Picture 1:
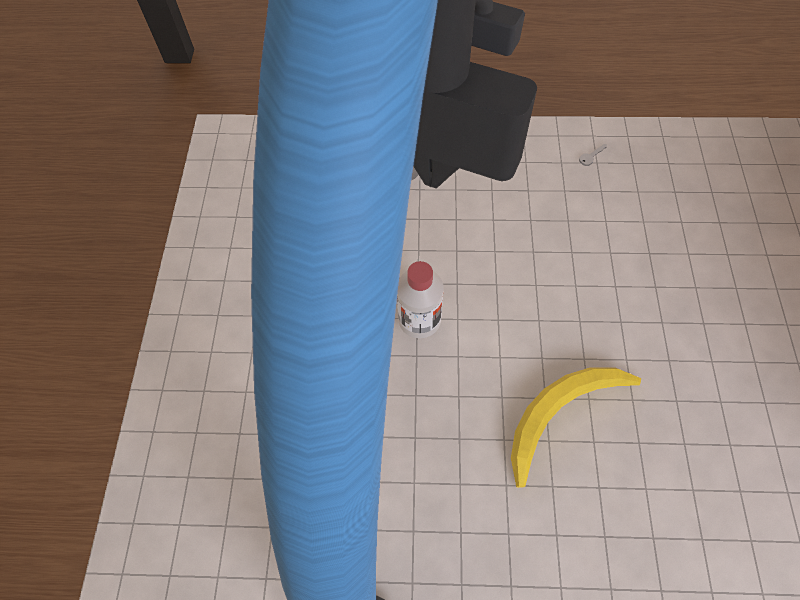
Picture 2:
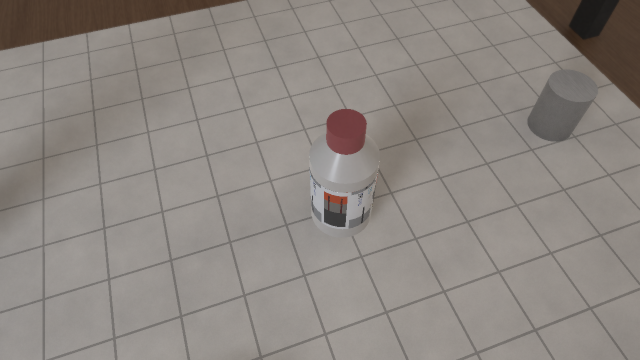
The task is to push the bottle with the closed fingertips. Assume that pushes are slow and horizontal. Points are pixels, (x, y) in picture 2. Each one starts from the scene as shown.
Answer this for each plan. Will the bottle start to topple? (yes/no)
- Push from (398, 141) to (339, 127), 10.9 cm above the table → yes
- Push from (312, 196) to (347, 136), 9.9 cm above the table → yes
